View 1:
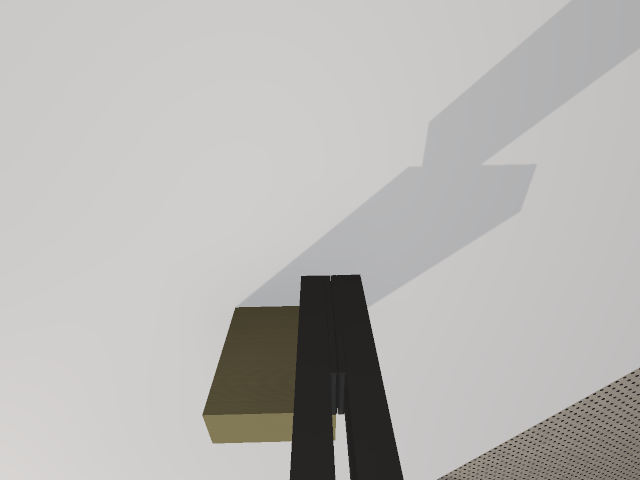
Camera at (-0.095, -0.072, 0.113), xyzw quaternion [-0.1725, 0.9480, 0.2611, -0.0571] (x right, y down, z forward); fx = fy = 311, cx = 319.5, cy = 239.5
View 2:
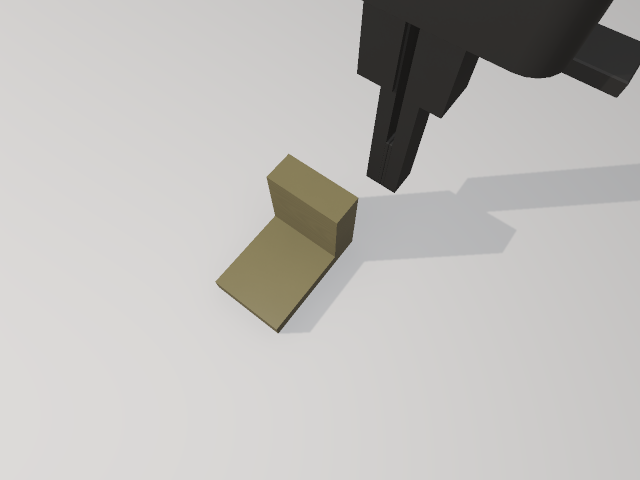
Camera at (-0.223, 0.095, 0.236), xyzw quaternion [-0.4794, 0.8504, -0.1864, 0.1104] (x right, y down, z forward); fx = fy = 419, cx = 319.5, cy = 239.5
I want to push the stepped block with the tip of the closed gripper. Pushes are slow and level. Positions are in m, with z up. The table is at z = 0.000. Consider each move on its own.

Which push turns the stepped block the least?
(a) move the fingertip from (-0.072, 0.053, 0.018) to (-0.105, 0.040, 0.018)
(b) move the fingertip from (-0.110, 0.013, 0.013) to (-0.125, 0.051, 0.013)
(b)

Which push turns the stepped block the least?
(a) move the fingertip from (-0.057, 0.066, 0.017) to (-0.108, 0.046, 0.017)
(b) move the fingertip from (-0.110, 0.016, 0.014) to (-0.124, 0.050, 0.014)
(b)

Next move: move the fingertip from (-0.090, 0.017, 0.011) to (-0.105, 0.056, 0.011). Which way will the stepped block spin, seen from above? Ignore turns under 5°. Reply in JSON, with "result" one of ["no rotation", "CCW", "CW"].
{"result": "CCW"}

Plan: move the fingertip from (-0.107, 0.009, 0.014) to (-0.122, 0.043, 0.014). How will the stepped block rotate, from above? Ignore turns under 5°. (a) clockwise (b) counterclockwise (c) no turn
c

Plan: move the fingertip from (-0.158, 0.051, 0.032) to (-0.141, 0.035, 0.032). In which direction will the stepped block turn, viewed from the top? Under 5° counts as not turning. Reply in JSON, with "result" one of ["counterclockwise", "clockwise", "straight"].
{"result": "counterclockwise"}

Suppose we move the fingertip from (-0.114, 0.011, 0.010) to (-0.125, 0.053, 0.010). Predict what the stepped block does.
It slides along with almost no turn.
